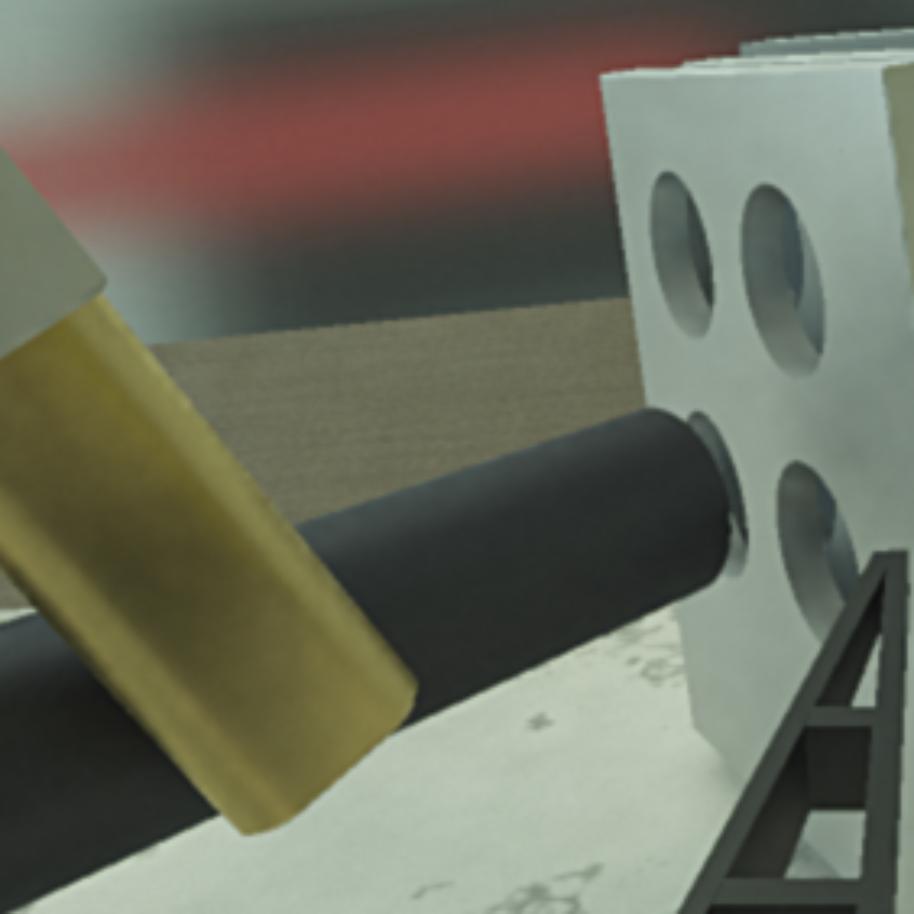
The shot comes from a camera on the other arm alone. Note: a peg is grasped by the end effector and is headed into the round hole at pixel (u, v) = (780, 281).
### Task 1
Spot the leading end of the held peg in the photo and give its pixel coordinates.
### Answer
(667, 500)
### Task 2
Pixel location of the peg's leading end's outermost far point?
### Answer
(613, 512)
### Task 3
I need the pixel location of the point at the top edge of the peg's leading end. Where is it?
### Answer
(642, 408)
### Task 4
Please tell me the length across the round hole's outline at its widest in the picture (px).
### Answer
200 px
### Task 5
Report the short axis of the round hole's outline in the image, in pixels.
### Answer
76 px
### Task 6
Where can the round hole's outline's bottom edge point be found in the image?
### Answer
(803, 380)
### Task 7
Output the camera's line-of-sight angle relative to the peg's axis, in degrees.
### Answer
54 degrees
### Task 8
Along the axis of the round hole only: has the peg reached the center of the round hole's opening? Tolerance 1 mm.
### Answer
no
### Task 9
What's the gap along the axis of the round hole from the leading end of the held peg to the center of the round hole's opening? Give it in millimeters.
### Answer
16.6 mm
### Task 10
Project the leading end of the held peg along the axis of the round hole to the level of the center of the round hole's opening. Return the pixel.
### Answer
(763, 472)
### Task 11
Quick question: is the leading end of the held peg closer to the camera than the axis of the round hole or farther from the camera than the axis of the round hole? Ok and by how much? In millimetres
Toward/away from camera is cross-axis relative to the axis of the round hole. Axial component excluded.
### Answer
farther, 25.9 mm
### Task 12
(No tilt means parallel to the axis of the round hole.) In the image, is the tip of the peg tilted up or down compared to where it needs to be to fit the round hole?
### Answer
up
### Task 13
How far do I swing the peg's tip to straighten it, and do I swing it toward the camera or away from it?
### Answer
19°, toward the camera
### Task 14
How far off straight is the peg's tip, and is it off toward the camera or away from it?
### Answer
19°, away from the camera
